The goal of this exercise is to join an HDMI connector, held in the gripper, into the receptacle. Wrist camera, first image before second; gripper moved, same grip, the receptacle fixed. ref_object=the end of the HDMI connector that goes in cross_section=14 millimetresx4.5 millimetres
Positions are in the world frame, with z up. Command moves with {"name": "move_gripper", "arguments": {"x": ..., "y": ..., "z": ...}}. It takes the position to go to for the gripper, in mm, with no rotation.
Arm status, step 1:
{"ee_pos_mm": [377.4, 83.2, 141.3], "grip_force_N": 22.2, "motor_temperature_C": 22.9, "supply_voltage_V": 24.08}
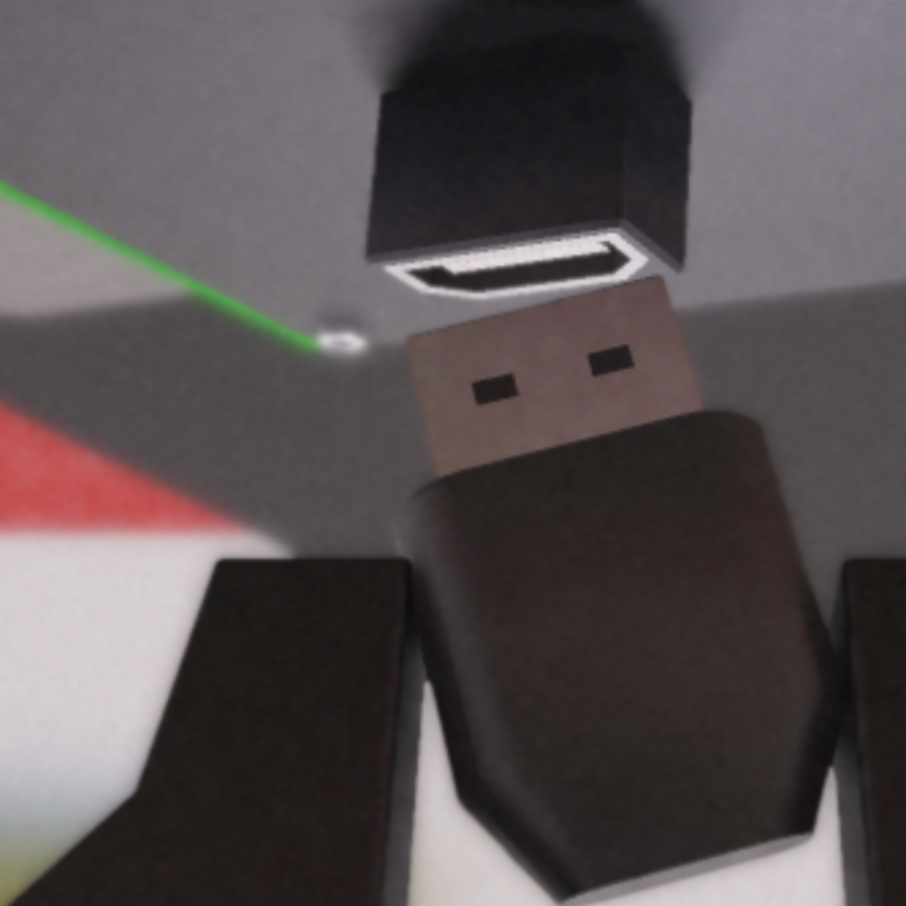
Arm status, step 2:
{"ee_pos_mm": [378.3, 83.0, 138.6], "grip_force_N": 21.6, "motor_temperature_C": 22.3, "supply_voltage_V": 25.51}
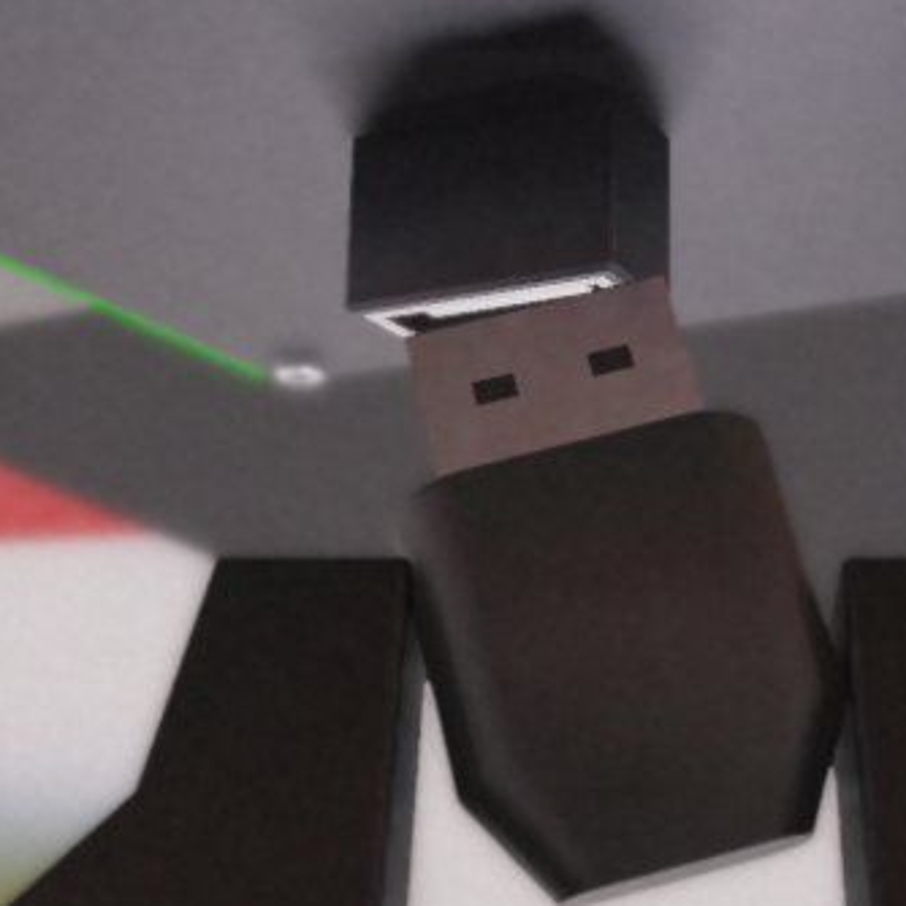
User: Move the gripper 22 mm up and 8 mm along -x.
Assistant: {"name": "move_gripper", "arguments": {"x": 370.3, "y": 83.0, "z": 160.6}}

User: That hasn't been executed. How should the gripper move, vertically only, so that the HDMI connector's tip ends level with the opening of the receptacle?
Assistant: {"name": "move_gripper", "arguments": {"x": 378.3, "y": 83.0, "z": 133.9}}

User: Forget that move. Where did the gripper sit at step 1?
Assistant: [377.4, 83.2, 141.3]

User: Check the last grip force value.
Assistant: 21.6 N
